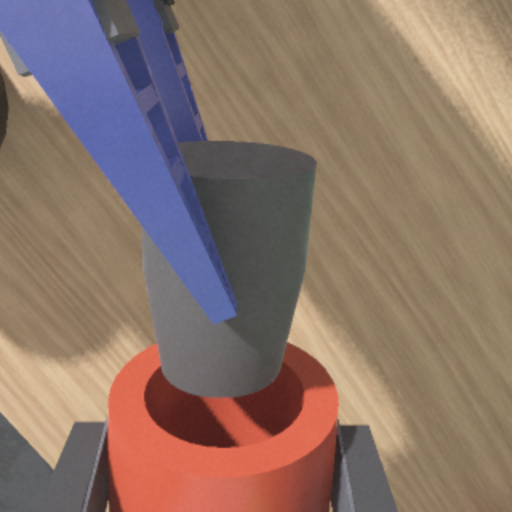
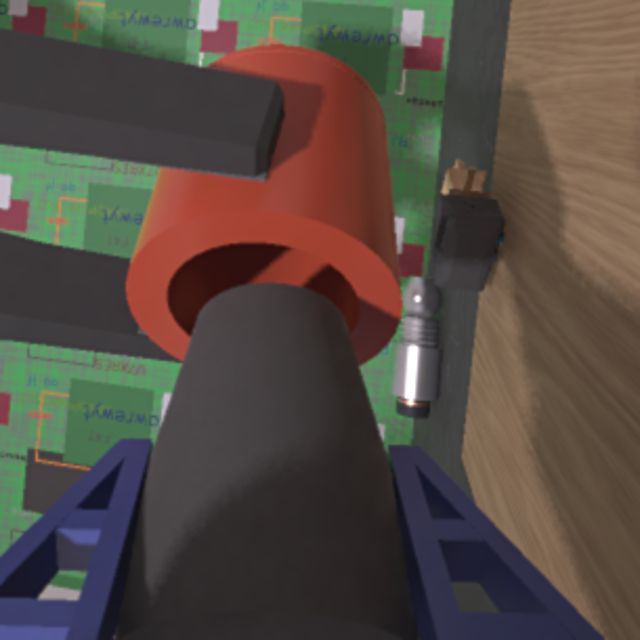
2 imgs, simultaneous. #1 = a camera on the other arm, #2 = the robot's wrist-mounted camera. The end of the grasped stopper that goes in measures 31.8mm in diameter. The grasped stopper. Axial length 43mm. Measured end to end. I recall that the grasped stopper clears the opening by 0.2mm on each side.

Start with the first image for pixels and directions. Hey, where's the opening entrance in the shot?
[225, 390]

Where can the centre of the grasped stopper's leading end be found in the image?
[221, 363]

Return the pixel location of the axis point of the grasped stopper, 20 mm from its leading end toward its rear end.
[224, 269]

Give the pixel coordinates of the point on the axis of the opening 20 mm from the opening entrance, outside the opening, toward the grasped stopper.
[228, 300]

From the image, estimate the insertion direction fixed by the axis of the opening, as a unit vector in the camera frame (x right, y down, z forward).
[-0.05, 0.97, 0.23]

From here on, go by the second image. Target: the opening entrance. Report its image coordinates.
[262, 308]

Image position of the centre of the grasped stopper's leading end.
[271, 330]

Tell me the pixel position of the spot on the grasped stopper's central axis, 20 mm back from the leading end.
[269, 456]

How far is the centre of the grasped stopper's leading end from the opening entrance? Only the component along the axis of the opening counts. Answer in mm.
4.9 mm

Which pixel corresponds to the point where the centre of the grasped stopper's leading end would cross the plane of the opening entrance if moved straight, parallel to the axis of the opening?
[273, 305]

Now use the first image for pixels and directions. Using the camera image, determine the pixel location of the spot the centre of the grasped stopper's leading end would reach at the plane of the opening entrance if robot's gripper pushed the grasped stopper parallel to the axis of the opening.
[220, 384]

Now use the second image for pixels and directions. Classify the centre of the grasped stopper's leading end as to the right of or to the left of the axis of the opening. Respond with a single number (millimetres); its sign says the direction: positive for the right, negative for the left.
+1.8

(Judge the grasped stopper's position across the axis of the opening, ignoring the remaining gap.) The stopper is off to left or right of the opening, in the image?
Right

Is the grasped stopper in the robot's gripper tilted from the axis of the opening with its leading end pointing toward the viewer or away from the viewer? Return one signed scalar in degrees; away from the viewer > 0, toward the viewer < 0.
0

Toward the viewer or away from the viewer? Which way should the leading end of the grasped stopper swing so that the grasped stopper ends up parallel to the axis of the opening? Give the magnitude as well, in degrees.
0°

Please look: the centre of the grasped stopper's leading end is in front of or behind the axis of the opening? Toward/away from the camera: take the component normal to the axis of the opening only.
in front

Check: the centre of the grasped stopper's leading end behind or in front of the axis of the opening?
in front

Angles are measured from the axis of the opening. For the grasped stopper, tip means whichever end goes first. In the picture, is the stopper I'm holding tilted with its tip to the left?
Yes

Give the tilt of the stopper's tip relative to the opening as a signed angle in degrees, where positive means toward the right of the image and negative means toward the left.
-4°
